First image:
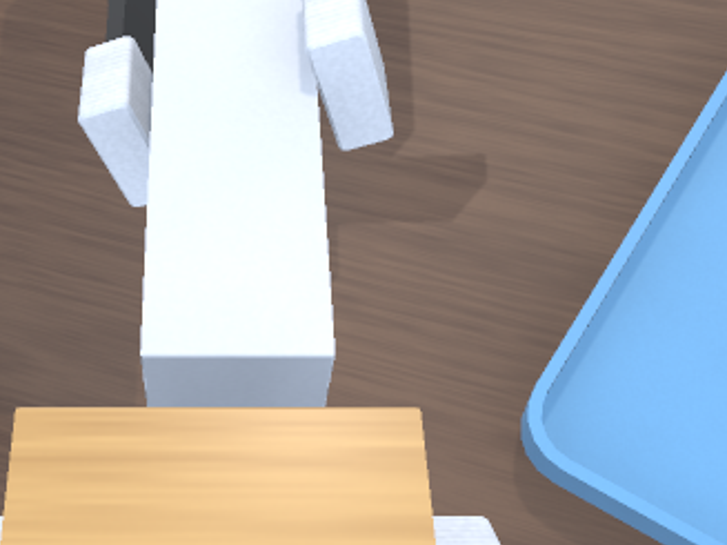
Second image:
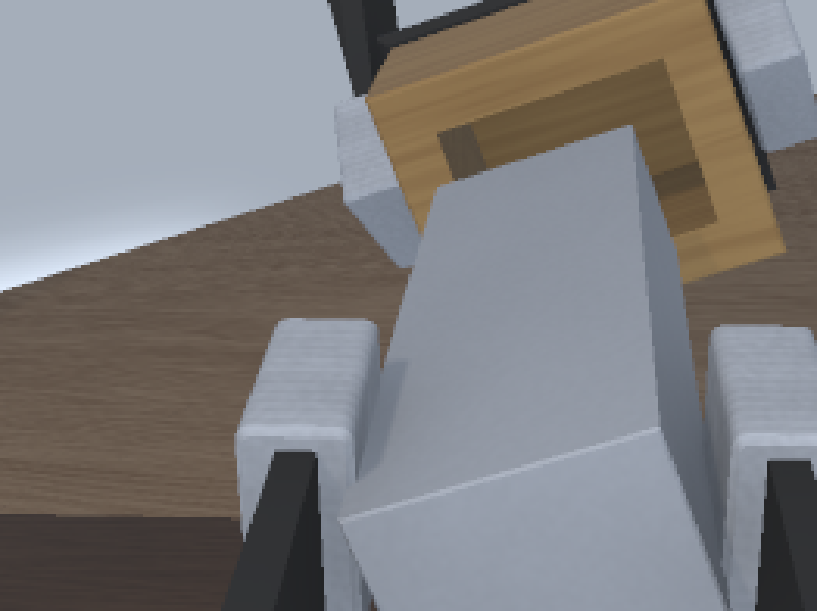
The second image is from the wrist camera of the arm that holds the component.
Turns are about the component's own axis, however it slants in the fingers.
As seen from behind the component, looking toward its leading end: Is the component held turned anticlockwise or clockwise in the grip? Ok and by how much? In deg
20° anticlockwise

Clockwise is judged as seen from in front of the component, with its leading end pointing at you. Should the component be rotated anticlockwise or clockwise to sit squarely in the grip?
anticlockwise

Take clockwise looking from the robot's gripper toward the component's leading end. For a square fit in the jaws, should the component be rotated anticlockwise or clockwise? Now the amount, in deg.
20° clockwise
